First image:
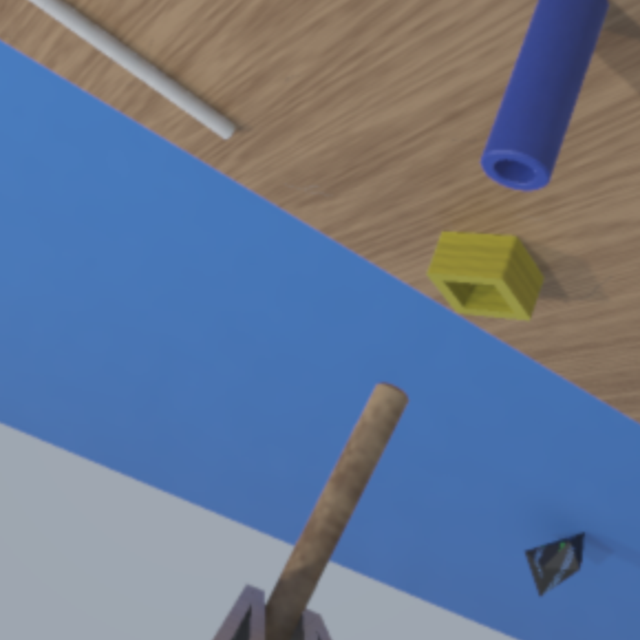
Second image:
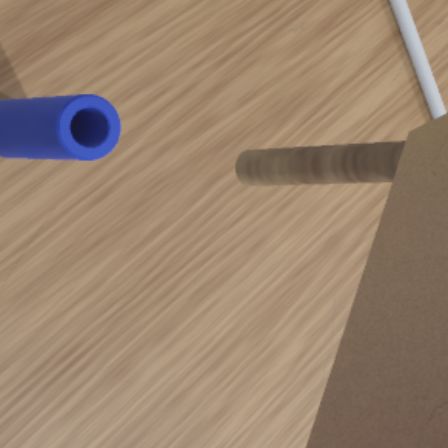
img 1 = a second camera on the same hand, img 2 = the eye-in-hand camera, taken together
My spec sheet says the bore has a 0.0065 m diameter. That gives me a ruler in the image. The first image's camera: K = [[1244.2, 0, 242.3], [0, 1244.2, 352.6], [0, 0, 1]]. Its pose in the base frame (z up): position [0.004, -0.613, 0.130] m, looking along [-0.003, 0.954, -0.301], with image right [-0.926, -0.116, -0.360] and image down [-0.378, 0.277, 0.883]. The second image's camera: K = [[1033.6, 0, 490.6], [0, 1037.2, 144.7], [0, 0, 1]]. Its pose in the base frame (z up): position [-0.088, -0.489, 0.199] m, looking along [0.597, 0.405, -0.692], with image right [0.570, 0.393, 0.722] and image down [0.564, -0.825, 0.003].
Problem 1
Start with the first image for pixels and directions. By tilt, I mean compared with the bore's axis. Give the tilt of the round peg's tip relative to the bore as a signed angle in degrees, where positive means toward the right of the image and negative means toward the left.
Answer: +7°

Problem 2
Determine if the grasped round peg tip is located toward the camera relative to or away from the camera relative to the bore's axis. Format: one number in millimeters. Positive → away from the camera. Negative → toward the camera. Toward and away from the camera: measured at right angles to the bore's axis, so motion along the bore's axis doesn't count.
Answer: -3.9

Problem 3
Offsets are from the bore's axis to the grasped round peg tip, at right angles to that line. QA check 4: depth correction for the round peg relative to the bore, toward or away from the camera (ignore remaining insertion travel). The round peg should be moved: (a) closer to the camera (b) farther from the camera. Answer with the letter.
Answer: b

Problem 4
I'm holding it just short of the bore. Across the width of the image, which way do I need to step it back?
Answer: To the right.

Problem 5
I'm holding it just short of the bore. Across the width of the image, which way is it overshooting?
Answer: To the left.

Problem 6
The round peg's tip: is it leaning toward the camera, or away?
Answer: toward

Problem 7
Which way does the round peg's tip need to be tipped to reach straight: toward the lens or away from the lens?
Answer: Away from the lens, by 6°.
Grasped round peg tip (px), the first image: (394, 388)
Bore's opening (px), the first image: (514, 172)
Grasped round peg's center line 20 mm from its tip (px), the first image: (331, 515)
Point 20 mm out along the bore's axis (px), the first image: (474, 285)
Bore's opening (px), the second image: (90, 127)
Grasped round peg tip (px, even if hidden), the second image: (246, 168)
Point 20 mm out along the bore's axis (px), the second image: (149, 126)
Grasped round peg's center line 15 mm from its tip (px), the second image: (323, 164)
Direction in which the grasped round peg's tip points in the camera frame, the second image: [-0.82, 0.04, 0.58]
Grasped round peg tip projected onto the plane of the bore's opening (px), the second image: (110, 163)
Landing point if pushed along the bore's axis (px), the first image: (481, 148)

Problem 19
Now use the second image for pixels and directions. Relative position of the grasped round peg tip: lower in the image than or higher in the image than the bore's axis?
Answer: Lower

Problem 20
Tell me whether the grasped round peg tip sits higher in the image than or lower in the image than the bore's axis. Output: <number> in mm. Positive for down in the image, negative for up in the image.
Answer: 6.0
